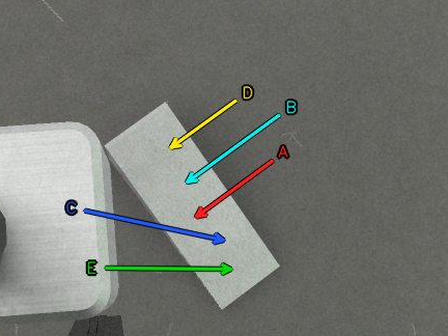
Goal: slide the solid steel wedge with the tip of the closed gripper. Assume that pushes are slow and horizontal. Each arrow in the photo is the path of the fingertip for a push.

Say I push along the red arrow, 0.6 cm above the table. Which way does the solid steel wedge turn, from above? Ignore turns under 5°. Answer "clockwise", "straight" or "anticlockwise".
clockwise
